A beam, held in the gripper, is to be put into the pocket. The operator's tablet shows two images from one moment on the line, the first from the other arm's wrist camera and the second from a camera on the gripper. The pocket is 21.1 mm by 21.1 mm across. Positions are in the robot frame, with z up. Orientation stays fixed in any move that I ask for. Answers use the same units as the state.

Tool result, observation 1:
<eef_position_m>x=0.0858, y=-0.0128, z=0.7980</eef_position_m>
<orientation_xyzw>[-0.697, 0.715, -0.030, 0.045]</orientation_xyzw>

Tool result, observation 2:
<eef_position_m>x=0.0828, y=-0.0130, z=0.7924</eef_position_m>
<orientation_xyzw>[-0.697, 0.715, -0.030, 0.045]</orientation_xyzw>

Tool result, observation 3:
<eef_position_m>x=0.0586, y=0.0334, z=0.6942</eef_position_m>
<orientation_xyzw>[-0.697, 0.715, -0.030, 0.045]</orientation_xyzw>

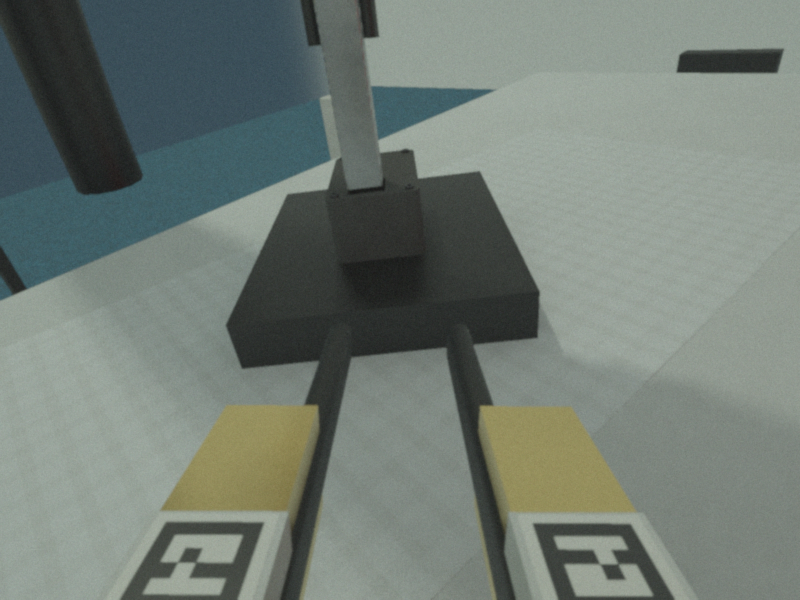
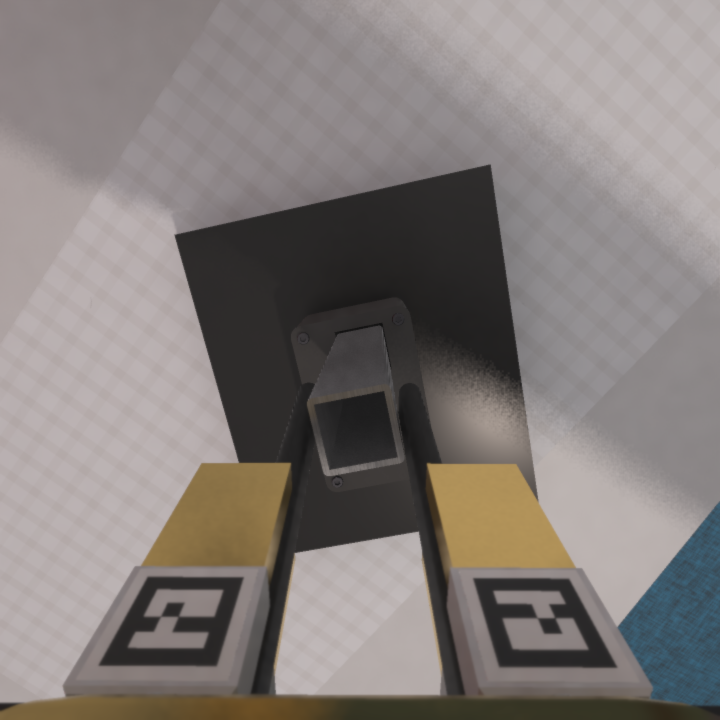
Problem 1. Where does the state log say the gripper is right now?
x=0.0586, y=0.0334, z=0.6942
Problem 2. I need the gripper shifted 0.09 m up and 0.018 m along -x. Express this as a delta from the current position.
x=-0.0180, y=0.0000, z=0.0900
